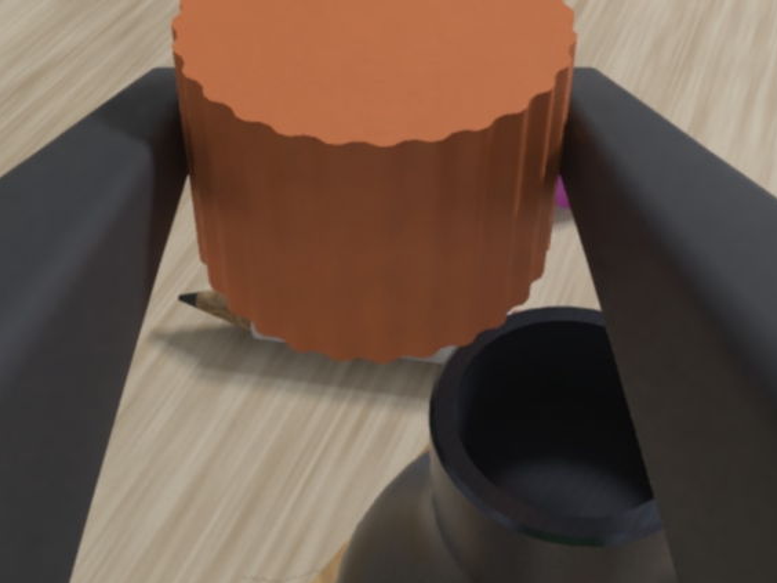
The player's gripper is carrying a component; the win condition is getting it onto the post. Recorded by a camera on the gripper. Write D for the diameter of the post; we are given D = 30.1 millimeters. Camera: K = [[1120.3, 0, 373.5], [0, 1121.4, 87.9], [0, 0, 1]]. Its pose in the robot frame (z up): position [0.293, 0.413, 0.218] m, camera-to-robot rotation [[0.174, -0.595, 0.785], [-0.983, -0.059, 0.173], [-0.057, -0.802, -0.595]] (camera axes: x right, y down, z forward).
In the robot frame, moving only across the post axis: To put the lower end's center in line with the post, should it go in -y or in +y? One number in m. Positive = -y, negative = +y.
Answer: 0.0215
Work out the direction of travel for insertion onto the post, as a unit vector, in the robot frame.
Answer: [0.00, 0.00, -1.00]
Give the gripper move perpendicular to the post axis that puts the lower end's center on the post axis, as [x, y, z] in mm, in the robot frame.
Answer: [-8.0, -21.5, 0.0]
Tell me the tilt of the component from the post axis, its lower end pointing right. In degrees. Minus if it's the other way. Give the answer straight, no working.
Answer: -3.3
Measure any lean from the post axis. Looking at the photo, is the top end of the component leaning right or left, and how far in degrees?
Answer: Right, 3.3°
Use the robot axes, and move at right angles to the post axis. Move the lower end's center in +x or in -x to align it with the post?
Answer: -x
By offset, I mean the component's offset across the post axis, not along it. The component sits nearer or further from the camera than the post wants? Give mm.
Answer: Further, 10.3 mm.
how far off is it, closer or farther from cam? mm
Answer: farther, 10.3 mm
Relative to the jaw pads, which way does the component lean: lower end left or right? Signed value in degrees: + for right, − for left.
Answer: 0.0
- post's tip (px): (572, 410)
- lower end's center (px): (374, 224)
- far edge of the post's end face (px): (563, 306)
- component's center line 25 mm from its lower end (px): (374, 23)
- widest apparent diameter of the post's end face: 284 px
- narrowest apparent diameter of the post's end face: 227 px
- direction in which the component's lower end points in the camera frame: [0.00, 0.80, 0.60]
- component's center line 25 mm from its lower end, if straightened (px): (358, 23)
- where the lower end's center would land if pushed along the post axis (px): (382, 332)
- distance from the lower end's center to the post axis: 0.0229 m
